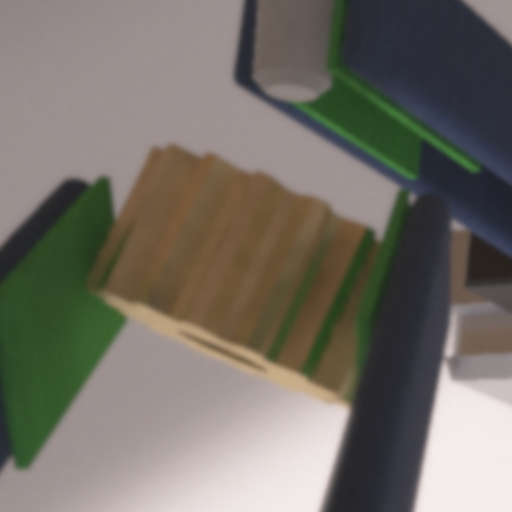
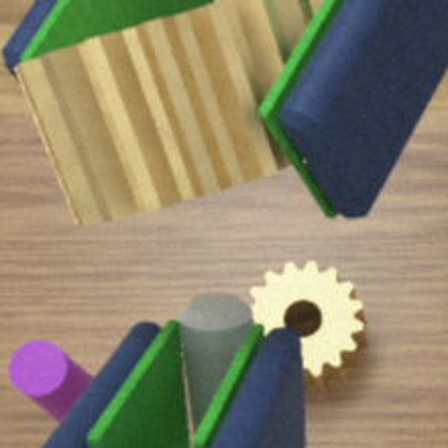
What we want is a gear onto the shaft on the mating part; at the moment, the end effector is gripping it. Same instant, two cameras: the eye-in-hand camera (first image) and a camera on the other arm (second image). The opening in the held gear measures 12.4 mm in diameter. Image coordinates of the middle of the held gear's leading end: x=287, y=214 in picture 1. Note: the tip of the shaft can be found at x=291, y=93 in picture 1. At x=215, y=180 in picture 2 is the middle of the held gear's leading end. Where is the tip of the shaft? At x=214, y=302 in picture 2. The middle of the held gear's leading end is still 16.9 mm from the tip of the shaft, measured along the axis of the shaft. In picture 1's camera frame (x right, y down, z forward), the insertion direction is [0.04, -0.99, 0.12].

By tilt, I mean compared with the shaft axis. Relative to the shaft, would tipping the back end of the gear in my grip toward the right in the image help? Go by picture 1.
Yes
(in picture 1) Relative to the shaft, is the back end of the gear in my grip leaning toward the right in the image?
No
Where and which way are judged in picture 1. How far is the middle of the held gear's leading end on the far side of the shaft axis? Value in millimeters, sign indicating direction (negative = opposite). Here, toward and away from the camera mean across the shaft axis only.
-2
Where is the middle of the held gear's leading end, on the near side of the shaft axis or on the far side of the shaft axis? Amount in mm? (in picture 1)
2 mm to the near side
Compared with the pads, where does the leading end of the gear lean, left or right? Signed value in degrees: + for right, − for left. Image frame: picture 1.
20
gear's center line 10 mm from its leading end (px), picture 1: x=254, y=283
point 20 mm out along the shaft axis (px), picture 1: x=281, y=240
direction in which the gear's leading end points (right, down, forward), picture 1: [0.39, -0.91, 0.16]
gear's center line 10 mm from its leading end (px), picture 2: x=188, y=103
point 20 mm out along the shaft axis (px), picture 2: x=198, y=160
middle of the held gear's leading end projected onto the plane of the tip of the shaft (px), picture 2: x=228, y=298
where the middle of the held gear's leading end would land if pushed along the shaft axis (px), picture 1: x=295, y=89
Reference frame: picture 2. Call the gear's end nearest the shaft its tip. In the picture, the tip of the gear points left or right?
right
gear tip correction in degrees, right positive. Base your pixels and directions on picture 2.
-13
